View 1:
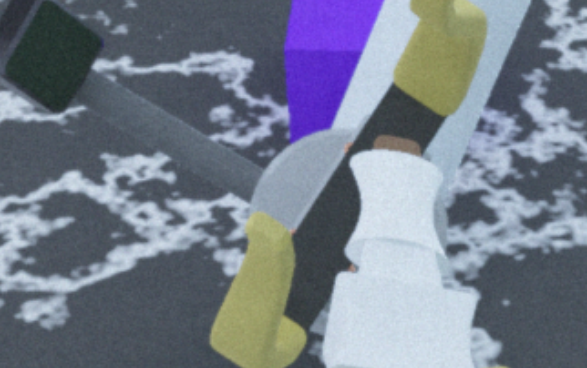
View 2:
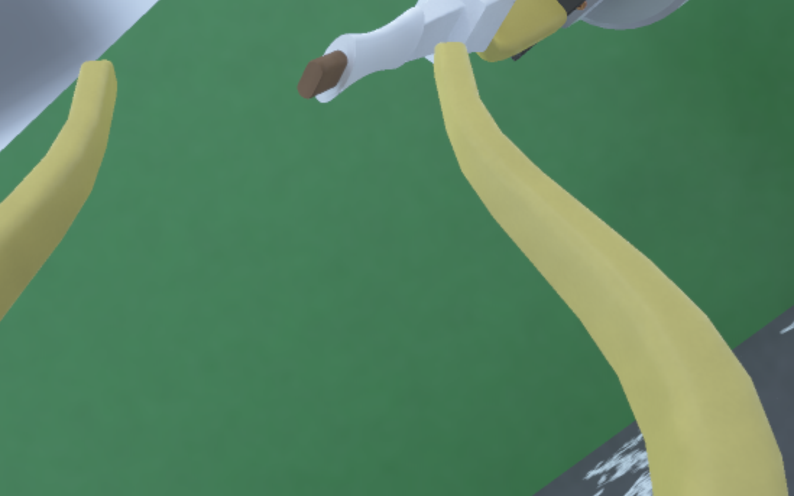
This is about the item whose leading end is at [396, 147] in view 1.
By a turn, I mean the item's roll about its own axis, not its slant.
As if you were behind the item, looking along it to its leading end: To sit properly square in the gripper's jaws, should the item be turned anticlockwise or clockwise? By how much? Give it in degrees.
15° anticlockwise
